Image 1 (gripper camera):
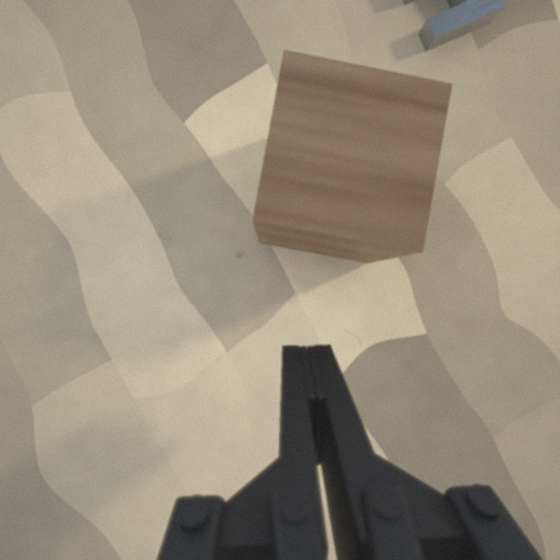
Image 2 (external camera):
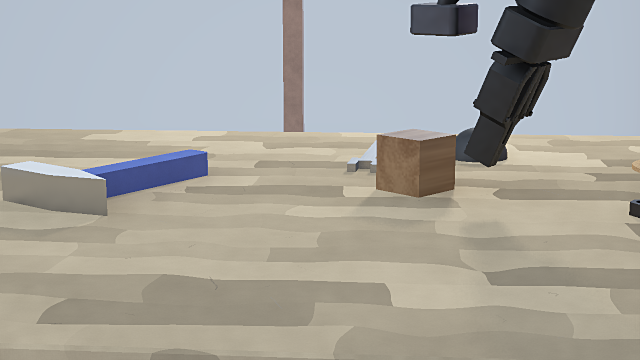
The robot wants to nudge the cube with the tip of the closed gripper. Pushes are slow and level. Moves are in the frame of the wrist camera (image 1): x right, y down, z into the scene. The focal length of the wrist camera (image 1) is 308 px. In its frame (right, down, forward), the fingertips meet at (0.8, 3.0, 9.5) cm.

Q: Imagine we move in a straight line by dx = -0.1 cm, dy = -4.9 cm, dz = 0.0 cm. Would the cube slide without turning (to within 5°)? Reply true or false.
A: false

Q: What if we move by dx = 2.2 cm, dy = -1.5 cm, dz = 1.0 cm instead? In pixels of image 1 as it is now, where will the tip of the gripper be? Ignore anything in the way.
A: (368, 323)
